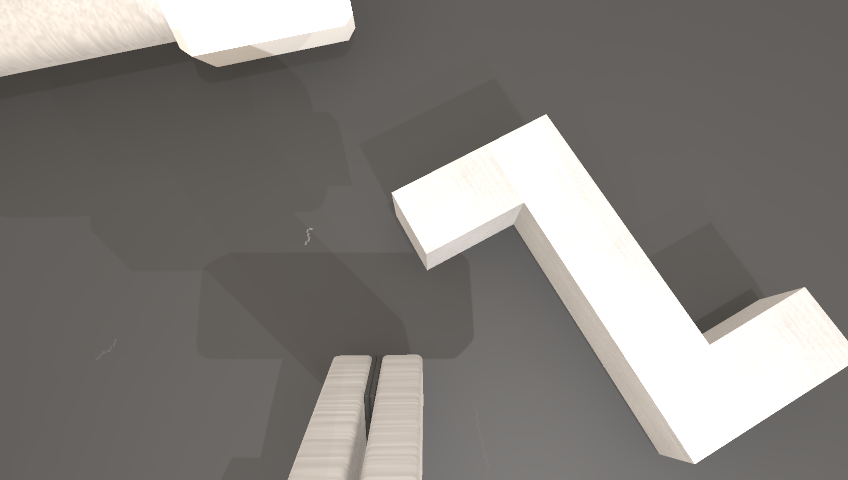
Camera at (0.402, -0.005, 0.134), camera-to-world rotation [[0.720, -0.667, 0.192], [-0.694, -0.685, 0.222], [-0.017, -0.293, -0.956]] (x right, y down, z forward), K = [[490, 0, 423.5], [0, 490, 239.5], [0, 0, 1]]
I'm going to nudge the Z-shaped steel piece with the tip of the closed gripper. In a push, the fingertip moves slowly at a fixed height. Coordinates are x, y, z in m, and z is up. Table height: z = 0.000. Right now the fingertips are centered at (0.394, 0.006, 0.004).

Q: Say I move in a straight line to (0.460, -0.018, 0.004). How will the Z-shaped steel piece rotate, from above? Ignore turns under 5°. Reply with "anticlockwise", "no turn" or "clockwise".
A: no turn

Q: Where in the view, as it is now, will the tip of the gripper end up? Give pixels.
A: (619, 272)

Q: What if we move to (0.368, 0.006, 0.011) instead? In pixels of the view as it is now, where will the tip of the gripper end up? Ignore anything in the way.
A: (291, 461)
